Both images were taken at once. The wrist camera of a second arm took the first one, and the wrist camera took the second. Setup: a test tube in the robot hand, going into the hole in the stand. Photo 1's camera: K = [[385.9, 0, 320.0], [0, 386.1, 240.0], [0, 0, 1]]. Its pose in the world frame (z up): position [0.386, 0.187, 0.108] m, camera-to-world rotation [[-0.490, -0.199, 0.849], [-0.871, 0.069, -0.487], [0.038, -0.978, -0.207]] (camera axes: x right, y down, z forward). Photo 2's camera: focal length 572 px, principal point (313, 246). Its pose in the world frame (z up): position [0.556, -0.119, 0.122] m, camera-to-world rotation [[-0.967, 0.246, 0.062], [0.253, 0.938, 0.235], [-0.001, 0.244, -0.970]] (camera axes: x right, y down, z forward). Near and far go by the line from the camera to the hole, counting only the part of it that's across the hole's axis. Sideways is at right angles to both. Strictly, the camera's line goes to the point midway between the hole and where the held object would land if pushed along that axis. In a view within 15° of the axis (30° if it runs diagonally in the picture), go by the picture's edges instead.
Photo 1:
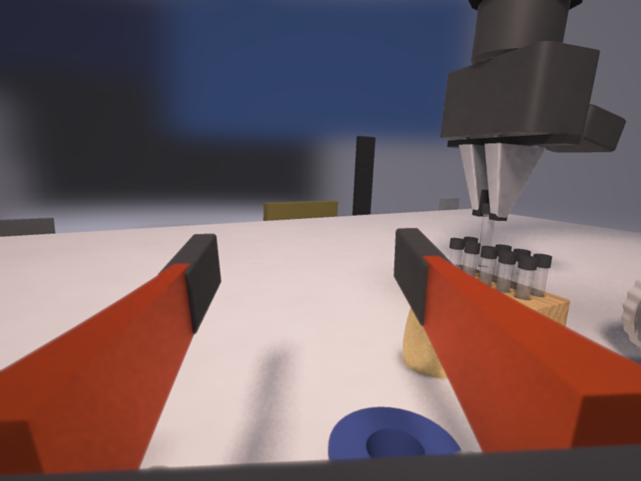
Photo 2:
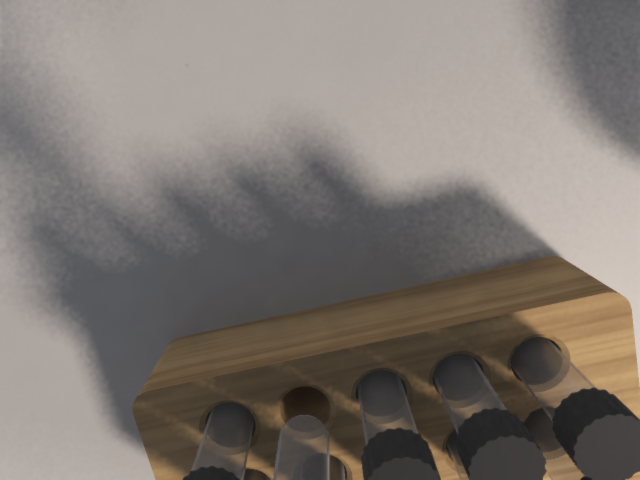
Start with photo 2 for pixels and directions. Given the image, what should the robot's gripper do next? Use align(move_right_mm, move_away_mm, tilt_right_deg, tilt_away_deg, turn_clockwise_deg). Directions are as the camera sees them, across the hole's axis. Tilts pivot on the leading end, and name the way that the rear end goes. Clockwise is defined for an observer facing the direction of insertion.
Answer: align(0.0, 0.0, 1, 0, 0)
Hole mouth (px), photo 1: (482, 275)
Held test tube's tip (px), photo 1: (483, 266)
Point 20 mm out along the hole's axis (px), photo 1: (485, 250)
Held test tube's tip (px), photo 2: (304, 434)
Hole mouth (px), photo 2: (305, 412)
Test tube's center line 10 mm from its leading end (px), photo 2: (302, 470)
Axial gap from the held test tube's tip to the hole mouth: 8 mm
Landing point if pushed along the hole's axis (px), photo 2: (305, 412)
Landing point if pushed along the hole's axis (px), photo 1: (482, 275)
